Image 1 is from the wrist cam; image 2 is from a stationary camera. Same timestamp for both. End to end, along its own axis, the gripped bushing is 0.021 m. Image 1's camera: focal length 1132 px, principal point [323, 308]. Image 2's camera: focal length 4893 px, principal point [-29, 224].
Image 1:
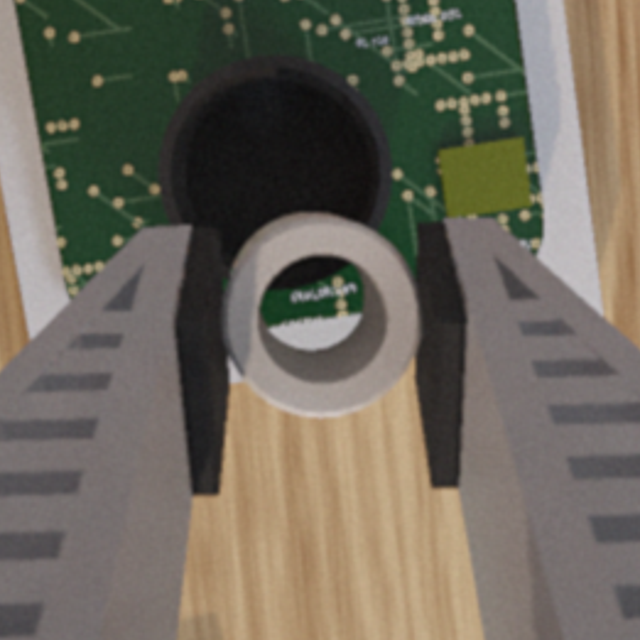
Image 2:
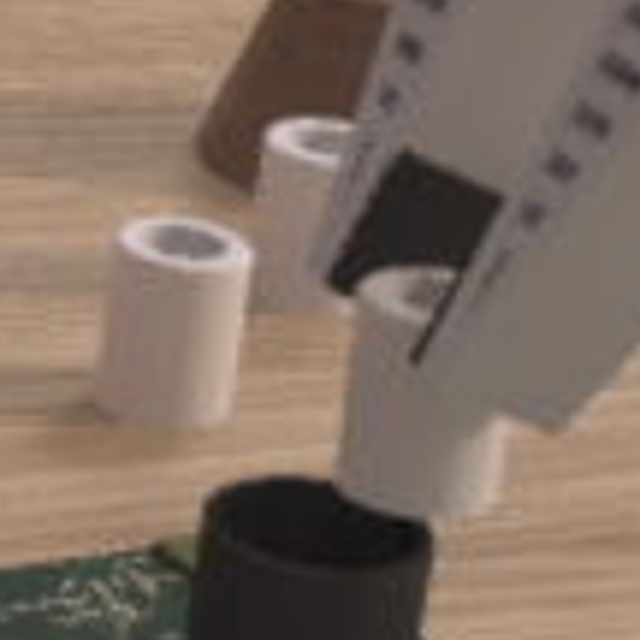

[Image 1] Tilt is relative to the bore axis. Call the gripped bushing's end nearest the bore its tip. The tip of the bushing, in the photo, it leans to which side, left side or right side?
left

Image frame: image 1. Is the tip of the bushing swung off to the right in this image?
No.

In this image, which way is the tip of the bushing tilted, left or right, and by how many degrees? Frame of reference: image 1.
Left, 2 degrees

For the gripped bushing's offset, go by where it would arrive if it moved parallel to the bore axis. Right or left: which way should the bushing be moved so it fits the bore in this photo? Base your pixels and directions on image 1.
left

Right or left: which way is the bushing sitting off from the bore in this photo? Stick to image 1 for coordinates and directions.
right

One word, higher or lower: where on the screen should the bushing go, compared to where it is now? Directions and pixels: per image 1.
higher

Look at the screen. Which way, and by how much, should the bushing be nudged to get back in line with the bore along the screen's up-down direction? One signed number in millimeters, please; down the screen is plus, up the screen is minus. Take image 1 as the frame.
-12.3 mm

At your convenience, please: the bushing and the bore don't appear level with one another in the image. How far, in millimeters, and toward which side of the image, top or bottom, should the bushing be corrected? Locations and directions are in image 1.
Toward the top, 12.3 mm
